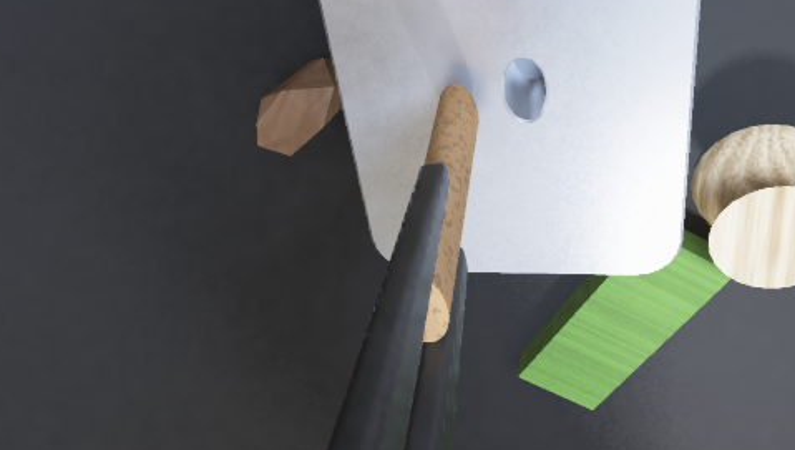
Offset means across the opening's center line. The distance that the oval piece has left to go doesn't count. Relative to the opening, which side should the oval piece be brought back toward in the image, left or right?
Right
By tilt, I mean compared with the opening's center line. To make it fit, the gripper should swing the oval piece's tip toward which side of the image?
Right
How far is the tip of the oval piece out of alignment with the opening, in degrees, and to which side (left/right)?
2.4 degrees, left
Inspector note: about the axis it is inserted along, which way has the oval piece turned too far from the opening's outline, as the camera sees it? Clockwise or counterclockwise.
counterclockwise
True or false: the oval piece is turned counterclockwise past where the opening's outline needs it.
True
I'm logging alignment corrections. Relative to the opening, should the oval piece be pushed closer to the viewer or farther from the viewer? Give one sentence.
It should be pushed closer to the viewer.
